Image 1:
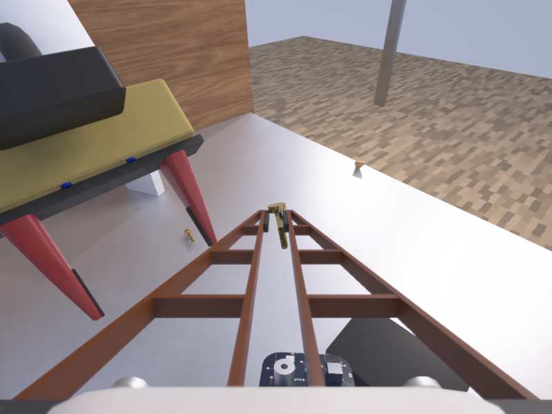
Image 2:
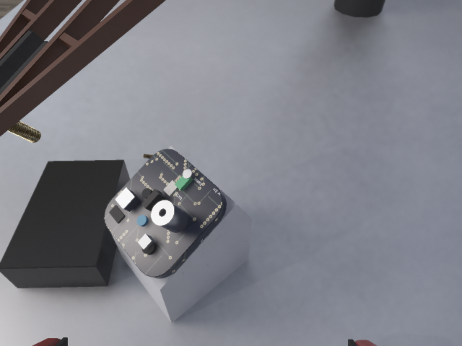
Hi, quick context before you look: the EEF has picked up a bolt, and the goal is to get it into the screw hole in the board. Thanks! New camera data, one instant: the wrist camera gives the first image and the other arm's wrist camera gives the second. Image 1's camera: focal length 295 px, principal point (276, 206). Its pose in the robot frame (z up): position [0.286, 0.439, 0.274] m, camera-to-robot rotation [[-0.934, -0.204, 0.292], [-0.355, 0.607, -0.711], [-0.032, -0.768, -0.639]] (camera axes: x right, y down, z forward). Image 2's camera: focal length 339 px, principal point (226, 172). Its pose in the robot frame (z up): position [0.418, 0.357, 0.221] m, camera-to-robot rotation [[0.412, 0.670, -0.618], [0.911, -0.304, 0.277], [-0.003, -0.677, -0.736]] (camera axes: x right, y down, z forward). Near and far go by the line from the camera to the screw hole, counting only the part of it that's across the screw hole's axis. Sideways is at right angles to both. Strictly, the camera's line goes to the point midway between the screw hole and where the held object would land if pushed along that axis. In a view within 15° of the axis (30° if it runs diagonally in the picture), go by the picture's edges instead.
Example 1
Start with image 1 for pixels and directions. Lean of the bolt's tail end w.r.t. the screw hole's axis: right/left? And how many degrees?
Left, 11°
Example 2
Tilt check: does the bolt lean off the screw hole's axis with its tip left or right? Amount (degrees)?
Right, 11°
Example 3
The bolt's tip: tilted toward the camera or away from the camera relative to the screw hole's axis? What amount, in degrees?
Toward, 1°
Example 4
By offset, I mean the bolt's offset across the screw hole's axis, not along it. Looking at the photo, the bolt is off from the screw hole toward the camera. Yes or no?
Yes
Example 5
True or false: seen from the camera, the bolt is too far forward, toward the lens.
True
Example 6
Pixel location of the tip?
(285, 247)
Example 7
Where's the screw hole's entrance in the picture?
(284, 366)
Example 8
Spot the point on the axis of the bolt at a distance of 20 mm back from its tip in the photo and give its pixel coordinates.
(278, 213)
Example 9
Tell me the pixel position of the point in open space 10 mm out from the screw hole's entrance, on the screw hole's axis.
(284, 352)
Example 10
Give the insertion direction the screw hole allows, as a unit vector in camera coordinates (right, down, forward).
[0.00, 0.97, 0.23]
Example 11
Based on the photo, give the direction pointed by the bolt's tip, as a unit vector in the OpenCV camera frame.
[0.19, 0.96, 0.20]
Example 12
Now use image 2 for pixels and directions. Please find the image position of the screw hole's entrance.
(162, 212)
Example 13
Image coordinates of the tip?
(35, 136)
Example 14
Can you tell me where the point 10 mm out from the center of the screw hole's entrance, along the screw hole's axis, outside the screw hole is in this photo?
(151, 206)
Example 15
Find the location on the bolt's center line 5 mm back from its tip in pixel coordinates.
(22, 130)
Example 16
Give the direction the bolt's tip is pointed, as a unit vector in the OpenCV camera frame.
[0.21, 0.27, 0.94]
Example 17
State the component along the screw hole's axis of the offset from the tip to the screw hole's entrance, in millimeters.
77.1 mm
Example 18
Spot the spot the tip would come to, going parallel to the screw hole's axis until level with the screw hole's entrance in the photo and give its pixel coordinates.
(164, 210)
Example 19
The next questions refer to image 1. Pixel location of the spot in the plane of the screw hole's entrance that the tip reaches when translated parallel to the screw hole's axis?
(284, 367)
